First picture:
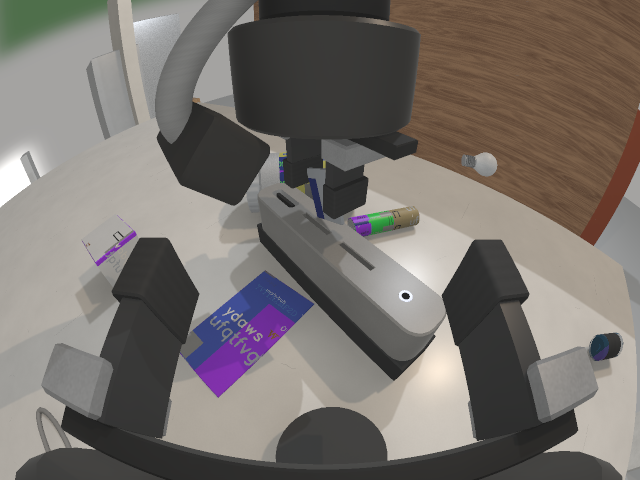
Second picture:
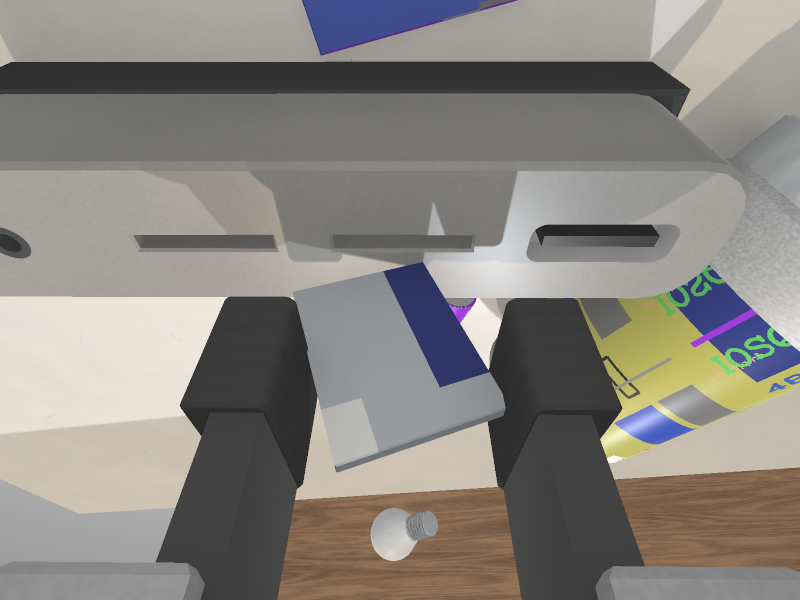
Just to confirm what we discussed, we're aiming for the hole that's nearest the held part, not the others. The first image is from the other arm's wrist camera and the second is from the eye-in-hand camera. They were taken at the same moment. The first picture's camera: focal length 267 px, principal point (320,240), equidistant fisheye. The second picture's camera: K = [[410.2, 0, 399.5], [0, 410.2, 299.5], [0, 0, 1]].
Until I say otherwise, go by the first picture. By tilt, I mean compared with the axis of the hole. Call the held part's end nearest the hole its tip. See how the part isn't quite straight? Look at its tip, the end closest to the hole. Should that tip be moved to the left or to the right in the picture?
Left
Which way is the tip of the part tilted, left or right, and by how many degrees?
Right, 12 degrees
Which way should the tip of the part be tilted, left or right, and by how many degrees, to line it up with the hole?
Left, 12 degrees
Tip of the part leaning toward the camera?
Yes
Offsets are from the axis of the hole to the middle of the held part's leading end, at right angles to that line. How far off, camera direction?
2.7 mm too close to the camera.
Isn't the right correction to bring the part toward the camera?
No
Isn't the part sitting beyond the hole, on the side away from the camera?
No
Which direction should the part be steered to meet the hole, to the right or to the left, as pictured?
It should be steered to the left.
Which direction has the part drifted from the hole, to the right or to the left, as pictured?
It has drifted to the right.
